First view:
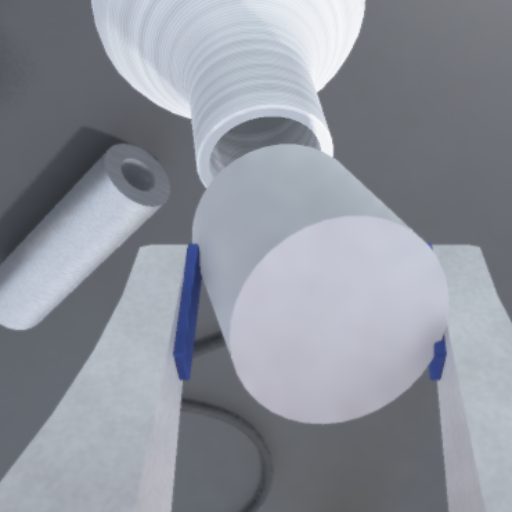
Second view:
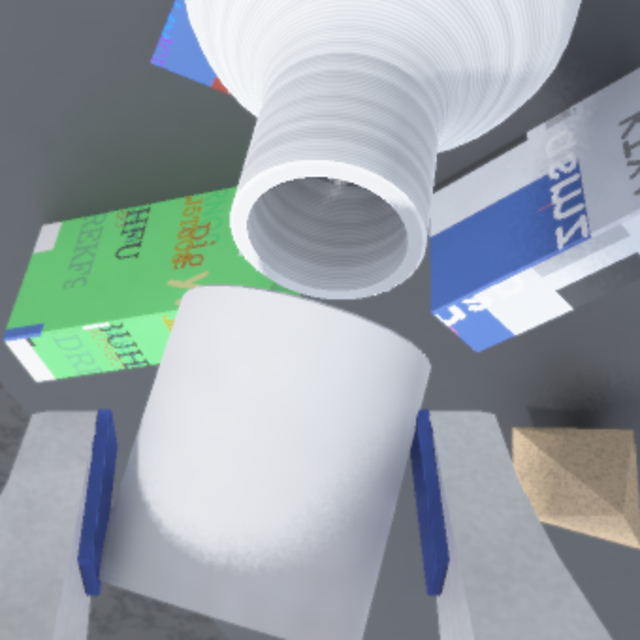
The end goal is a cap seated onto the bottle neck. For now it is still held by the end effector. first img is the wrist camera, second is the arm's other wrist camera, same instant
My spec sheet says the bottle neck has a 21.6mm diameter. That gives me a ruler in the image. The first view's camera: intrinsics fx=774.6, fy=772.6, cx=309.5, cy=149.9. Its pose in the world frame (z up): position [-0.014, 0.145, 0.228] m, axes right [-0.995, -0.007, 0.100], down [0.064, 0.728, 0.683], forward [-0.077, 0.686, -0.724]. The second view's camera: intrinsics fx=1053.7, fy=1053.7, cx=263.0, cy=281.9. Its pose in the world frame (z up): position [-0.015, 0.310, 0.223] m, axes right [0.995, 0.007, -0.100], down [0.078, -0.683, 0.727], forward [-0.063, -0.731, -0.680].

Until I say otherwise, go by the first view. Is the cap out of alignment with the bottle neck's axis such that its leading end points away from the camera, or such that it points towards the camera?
Away
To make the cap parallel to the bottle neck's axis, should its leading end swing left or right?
Right
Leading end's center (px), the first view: (280, 228)
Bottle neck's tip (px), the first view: (266, 160)
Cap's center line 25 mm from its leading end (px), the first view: (335, 310)
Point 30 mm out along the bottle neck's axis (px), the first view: (299, 314)
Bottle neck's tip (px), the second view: (326, 237)
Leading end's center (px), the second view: (305, 333)
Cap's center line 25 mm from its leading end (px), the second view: (232, 583)
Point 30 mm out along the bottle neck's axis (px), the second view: (278, 473)
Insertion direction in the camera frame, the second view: [0.18, -0.74, 0.64]
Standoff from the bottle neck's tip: 14.1 mm
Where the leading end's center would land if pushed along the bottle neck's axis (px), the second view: (326, 232)
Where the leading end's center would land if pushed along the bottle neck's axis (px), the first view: (266, 163)
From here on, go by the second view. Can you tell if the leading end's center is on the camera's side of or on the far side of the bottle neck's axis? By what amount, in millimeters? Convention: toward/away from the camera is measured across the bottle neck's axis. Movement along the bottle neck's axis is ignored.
Camera's side, 0.7 mm
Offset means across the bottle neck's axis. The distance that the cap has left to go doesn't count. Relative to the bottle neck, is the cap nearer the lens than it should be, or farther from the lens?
Nearer
